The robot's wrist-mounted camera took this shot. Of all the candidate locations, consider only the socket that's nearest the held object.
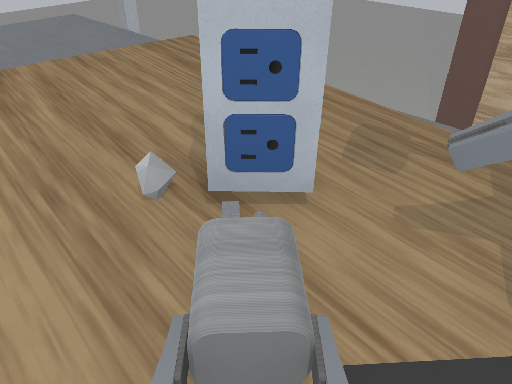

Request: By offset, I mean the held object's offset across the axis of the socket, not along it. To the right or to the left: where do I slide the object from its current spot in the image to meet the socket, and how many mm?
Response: To the right, 6.2 mm
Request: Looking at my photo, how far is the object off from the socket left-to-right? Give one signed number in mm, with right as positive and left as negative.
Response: -6.2 mm
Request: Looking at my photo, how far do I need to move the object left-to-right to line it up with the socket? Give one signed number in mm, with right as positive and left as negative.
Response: +6.2 mm
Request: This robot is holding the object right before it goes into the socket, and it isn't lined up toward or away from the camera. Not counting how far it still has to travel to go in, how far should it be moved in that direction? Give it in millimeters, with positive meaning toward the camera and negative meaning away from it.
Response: +8.6 mm
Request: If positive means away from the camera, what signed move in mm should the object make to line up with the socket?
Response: -8.6 mm
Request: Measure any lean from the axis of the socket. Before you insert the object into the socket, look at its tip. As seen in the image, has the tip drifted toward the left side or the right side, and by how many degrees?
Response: The left side, 3 degrees
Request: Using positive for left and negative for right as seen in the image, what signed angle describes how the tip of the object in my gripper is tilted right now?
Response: 3°
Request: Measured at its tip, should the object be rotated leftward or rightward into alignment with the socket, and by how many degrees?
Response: Rightward, 3°
